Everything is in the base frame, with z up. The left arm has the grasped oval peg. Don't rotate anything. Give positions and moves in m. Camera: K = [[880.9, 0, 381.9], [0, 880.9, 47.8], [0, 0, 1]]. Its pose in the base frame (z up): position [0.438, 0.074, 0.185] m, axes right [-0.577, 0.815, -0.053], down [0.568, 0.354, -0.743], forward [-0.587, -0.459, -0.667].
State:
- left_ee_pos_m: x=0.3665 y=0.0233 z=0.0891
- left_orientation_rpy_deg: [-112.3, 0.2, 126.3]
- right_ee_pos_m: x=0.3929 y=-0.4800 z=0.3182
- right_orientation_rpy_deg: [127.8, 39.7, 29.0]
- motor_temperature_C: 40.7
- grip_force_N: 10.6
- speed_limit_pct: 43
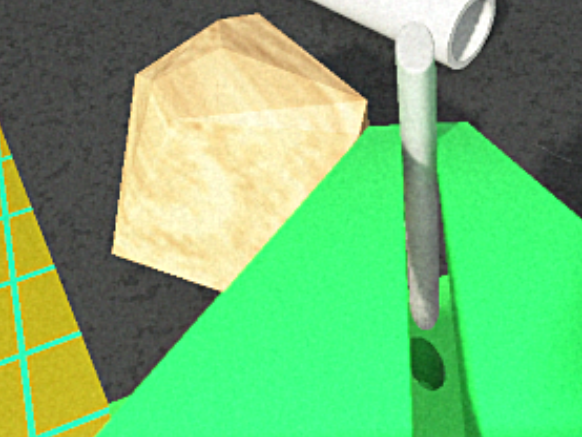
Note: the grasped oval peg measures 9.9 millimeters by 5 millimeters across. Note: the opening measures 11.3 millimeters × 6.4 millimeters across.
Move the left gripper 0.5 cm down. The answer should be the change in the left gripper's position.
x=0.0000 y=0.0000 z=-0.0050
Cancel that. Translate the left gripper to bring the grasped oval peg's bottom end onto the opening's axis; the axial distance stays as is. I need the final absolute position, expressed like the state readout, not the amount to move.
x=0.3657 y=0.0222 z=0.0891
